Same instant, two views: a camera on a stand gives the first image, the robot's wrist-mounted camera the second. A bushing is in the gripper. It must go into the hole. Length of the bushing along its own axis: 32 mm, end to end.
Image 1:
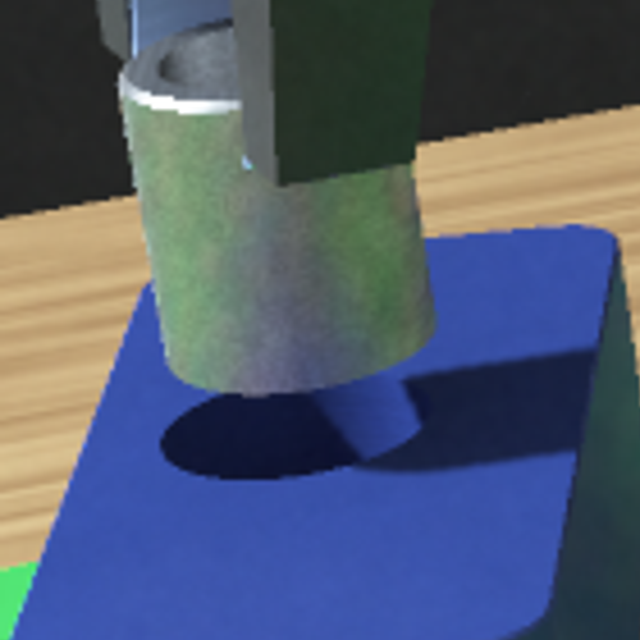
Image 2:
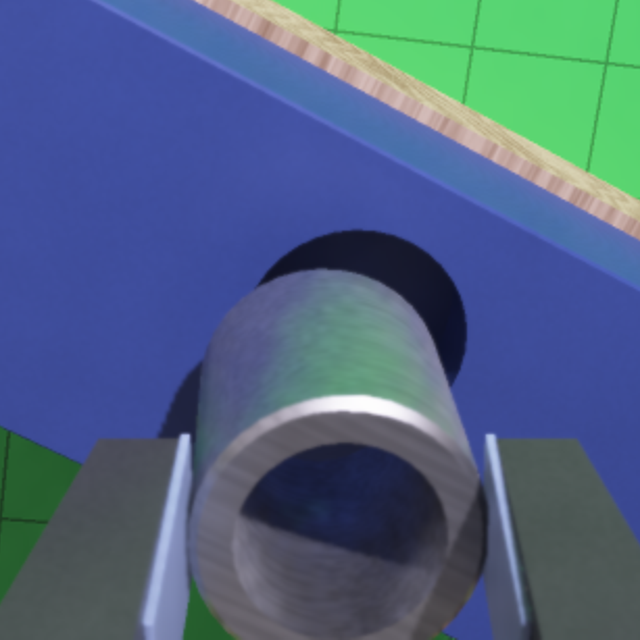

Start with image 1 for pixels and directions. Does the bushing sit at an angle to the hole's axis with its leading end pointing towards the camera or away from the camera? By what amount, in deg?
Away, 0.3°

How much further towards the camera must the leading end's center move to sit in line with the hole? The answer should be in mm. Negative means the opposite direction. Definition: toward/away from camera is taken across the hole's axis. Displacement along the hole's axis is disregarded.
-5

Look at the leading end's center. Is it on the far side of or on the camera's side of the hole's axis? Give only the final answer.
Camera's side

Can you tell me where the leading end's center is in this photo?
(302, 340)

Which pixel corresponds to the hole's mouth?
(296, 425)

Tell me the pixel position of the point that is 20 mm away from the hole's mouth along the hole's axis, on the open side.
(266, 250)

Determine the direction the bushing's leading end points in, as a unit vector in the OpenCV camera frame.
[0.08, 0.91, 0.40]

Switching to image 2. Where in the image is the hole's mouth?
(355, 337)

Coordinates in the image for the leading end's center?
(320, 382)

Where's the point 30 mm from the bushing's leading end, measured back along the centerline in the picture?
(339, 530)

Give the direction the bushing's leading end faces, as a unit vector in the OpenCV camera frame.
[-0.07, -0.17, 0.98]

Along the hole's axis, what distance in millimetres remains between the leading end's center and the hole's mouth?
11 mm

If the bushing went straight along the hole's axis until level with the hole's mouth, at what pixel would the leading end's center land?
(315, 341)

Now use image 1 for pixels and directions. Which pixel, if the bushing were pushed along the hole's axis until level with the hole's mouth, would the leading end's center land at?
(318, 438)

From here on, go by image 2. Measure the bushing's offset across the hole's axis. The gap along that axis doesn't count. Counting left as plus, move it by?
-5 mm
